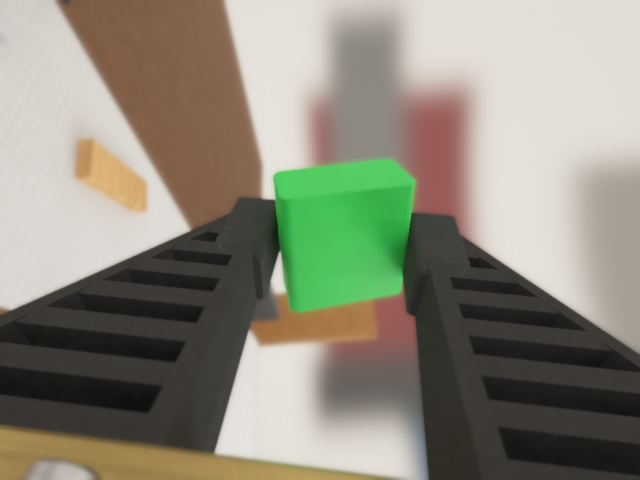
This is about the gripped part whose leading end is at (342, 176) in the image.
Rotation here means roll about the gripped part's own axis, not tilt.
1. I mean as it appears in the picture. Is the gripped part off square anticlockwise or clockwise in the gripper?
Anticlockwise
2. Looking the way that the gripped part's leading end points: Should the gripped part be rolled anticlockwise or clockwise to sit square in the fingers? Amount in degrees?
19° anticlockwise
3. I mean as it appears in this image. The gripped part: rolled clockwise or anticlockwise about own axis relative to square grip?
Anticlockwise
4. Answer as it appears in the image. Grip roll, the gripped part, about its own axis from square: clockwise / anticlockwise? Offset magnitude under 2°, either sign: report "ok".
Anticlockwise
